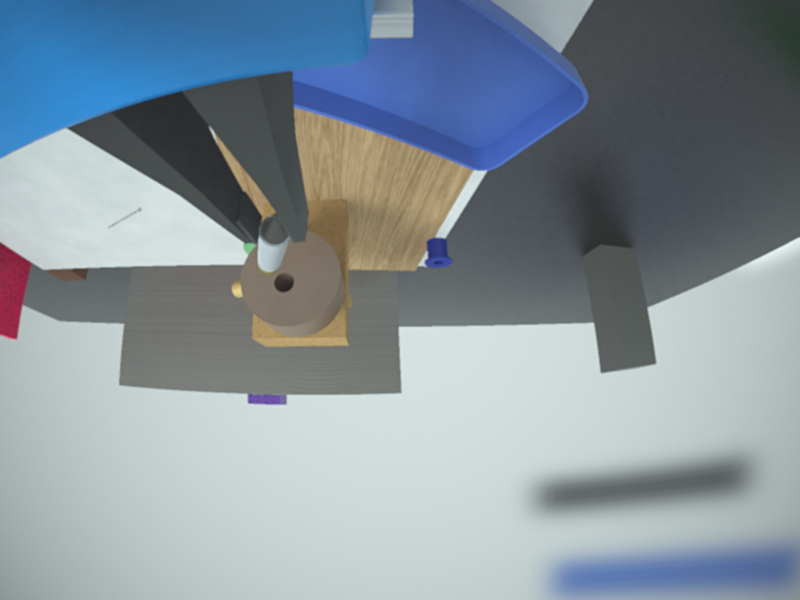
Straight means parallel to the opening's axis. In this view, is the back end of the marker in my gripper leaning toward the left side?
No

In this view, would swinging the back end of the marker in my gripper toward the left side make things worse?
No

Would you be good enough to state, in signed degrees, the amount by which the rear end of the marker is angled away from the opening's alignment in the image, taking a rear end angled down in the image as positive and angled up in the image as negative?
+11°

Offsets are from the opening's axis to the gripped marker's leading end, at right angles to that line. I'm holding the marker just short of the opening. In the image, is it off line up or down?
down

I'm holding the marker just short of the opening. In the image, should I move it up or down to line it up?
up
